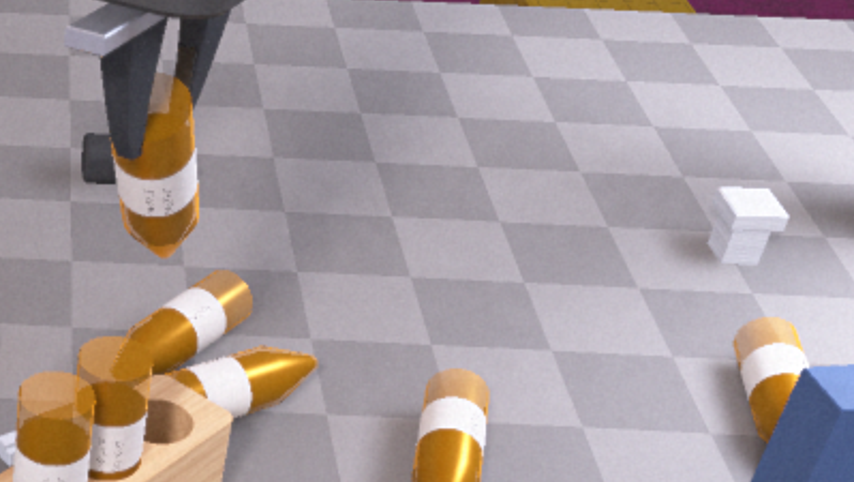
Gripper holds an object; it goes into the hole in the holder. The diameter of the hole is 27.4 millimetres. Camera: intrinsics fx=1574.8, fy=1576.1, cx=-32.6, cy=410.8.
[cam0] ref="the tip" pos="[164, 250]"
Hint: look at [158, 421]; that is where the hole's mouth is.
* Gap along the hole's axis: 73.9 mm
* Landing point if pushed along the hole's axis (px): [144, 410]
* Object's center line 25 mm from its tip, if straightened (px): [172, 190]
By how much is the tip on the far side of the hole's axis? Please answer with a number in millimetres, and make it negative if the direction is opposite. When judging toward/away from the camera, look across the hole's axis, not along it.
5.9
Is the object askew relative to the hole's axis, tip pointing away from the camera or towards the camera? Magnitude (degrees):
25.8° away
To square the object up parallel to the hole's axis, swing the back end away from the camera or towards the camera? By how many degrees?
25.8° away
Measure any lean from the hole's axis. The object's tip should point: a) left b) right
a
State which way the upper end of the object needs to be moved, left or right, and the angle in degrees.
Right, 6.9 degrees
